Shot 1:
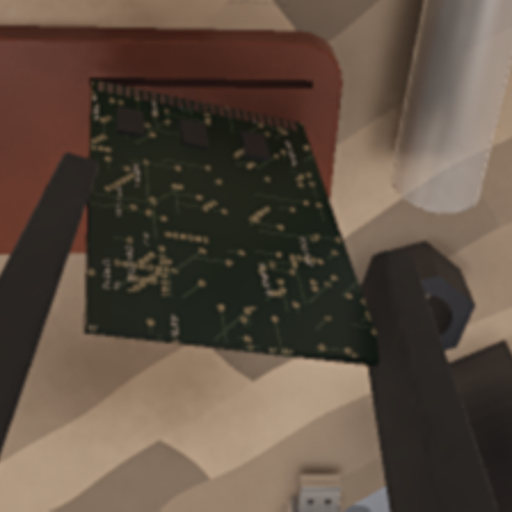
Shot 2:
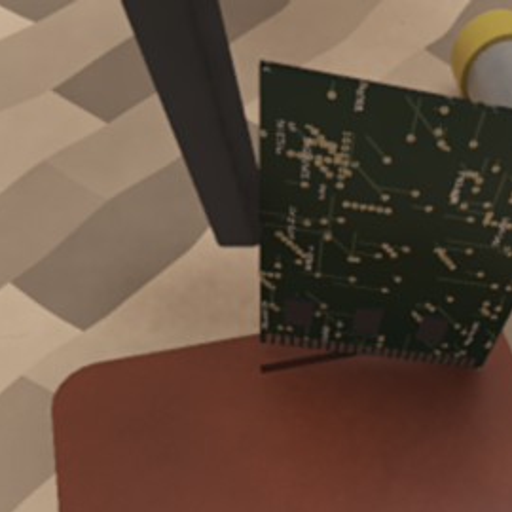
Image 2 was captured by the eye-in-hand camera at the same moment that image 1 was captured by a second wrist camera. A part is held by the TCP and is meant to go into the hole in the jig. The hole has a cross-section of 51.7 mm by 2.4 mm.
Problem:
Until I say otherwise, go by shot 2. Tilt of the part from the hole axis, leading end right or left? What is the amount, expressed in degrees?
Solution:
left, 7 degrees
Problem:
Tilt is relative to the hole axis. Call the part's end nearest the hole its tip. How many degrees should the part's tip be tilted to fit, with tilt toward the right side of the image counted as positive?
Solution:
7°
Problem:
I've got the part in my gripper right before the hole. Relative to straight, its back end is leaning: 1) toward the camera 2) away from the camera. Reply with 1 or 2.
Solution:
1
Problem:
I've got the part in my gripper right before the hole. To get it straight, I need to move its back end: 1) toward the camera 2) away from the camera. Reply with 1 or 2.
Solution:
2
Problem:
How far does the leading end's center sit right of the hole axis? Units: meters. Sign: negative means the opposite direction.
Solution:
0.0007
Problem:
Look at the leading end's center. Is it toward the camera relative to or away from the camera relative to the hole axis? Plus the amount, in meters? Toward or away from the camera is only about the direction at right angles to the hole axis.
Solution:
toward, 0.0037 m
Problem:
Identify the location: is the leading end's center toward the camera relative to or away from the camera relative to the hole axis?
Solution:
toward
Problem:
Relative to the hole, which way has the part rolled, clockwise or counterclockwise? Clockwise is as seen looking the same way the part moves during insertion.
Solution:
clockwise
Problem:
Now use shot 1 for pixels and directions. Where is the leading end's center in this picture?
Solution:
[200, 104]
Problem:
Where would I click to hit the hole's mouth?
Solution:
[202, 83]
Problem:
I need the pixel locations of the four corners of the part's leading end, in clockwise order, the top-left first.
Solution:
[95, 79], [300, 121], [297, 127], [93, 85]
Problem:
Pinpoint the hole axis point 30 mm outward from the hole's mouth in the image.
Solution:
[203, 158]
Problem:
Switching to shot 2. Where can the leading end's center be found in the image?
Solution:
[373, 353]
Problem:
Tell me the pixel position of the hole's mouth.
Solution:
[370, 348]
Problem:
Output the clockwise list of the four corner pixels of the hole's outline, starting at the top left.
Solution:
[259, 365], [472, 325], [475, 332], [261, 373]
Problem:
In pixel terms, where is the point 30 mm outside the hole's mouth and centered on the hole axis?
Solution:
[374, 257]
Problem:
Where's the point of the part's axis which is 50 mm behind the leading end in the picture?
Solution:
[418, 186]
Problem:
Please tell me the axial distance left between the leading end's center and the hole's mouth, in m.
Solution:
0.0032 m
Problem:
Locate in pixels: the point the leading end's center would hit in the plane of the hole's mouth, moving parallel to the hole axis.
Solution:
[373, 361]
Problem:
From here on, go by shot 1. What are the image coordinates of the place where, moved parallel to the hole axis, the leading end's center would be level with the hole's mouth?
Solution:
[200, 97]
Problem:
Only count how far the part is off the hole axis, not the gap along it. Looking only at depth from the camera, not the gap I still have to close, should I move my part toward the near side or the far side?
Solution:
Toward the near side.
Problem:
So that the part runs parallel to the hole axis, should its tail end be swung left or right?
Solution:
left
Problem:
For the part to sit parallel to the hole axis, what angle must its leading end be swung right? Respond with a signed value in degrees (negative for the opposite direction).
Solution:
6
